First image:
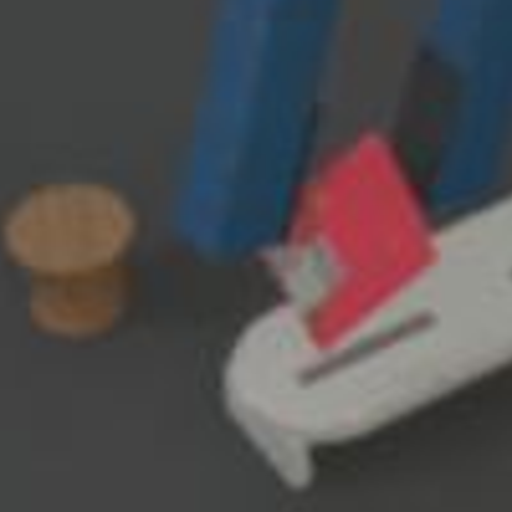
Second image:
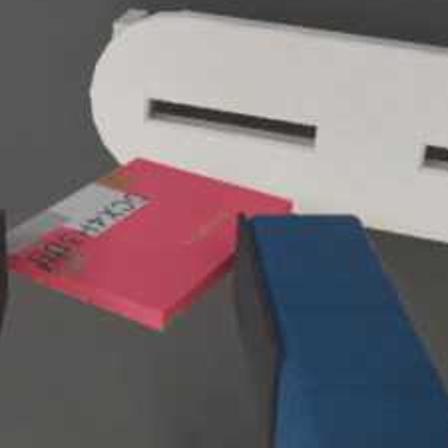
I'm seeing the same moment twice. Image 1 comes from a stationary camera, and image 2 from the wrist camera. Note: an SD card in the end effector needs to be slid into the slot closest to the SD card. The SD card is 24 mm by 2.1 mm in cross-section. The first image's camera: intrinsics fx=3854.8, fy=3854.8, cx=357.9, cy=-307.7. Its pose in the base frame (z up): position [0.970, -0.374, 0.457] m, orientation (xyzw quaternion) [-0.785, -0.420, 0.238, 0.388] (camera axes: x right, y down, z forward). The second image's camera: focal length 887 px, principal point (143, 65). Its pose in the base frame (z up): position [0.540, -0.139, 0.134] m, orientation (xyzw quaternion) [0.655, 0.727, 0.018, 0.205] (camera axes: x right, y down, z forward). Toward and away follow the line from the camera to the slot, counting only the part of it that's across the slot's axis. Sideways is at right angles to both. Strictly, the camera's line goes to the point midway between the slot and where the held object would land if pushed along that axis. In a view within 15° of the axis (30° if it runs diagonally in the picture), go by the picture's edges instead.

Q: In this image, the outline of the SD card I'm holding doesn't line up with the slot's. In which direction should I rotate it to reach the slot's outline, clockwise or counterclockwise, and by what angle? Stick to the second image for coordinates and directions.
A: Clockwise, 3°.
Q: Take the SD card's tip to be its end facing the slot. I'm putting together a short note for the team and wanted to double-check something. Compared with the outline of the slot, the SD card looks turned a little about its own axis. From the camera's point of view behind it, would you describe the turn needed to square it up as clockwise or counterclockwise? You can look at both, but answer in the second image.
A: Clockwise
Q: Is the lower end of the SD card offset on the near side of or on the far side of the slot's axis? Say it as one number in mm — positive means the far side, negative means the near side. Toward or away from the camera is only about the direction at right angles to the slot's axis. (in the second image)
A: 4
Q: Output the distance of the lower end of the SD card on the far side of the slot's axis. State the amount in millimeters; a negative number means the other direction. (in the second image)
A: 4
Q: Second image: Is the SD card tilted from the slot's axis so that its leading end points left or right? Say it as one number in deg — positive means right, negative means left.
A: 16
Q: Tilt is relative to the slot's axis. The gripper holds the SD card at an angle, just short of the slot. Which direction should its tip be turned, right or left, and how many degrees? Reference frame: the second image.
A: Left, 16 degrees
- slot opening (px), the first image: (367, 344)
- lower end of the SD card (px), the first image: (378, 303)
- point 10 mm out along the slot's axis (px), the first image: (364, 299)
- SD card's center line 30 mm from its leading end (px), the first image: (320, 191)
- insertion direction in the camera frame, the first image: [0.05, 0.81, 0.59]
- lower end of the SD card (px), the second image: (211, 184)
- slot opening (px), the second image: (229, 123)
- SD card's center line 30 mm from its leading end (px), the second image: (79, 278)
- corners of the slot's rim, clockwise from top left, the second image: (148, 99), (317, 127), (314, 149), (146, 120)
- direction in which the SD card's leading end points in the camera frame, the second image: [0.55, -0.24, 0.80]
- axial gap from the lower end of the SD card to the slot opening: 12 mm
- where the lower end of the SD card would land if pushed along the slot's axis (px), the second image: (228, 149)
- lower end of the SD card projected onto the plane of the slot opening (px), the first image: (382, 359)
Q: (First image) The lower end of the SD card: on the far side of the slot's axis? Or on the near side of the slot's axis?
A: near side
